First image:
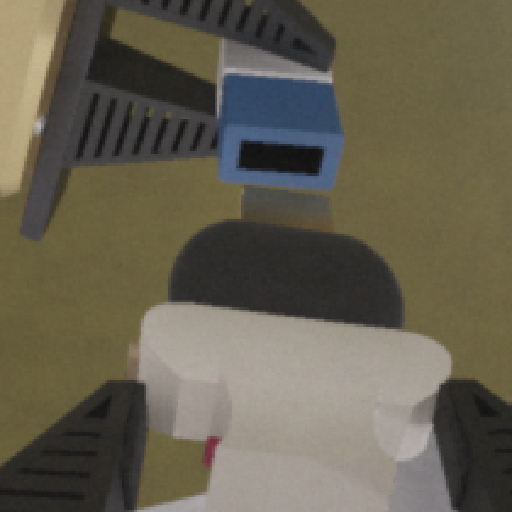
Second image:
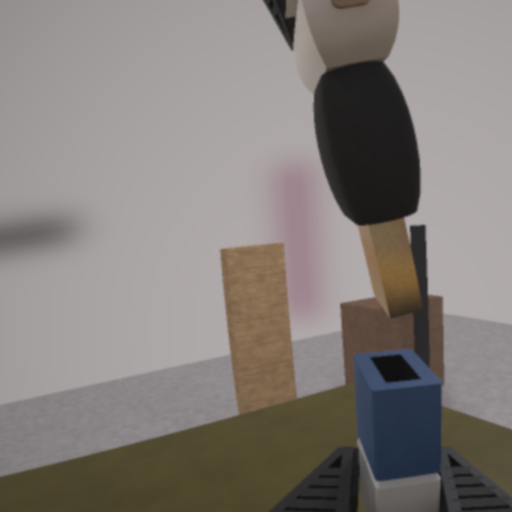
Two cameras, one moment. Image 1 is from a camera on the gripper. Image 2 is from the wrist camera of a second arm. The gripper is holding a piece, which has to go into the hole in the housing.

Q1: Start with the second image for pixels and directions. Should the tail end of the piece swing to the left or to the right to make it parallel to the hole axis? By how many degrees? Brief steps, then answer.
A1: Tip at (397, 303)
50 mm back along its center line: (339, 49)
If it were straight, that would be at (388, 50)
The difference has a component of 48.3 px to the left
At about 5.36 px/mm, that's 48.3 / 5.36 = 9.0 mm
Its tail end leans asin(9.0 / 50) = 10° that way, so its tip points to the right
Final answer: Right, 10 degrees
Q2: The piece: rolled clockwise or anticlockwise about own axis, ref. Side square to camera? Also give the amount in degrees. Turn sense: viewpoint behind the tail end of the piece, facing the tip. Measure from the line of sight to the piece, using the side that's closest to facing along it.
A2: Anticlockwise, 9 degrees
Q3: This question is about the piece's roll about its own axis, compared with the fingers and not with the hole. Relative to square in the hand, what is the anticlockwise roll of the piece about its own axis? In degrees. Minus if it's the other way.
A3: -9
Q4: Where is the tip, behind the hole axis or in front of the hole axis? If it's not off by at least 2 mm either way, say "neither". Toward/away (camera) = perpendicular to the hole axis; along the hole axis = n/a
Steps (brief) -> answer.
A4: The second image: tip at (397, 303), hole at (393, 367)
The first image: tip at (282, 205), hole at (280, 158)
Let g be the gap along the axis, d the offset away from the second image's camera, and s the offset to the right in the second image
s ≈ 1.0 mm
In the second image it looks 12.6 mm out along the axis: 0.94 g + 0.33 d = 12.6
In the first image it looks -0.7 mm across the axis (right is positive): 0.89 d - 0.46 s = -0.7
Solving: g = 13.5 mm, d = -0.3 mm
Final answer: neither
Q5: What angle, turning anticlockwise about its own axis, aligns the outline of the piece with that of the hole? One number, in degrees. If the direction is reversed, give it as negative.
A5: 1
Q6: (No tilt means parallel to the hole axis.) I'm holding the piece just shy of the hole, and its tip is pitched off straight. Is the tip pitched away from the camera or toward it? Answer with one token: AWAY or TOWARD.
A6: AWAY
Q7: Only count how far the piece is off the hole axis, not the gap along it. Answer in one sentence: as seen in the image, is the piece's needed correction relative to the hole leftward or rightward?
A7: Its needed correction is leftward.
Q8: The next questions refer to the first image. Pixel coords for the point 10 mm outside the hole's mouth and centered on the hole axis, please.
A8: (284, 189)
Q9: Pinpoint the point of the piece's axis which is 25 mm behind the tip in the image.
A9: (286, 275)
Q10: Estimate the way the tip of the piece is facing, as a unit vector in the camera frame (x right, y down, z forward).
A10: [0.02, -0.39, 0.92]
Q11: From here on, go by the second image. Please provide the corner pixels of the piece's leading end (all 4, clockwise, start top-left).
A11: (375, 297), (402, 289), (422, 310), (390, 318)
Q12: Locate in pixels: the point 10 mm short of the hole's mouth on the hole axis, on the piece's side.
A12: (392, 319)
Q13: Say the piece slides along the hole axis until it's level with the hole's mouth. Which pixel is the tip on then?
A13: (398, 367)
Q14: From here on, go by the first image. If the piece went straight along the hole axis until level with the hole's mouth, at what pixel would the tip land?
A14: (278, 161)
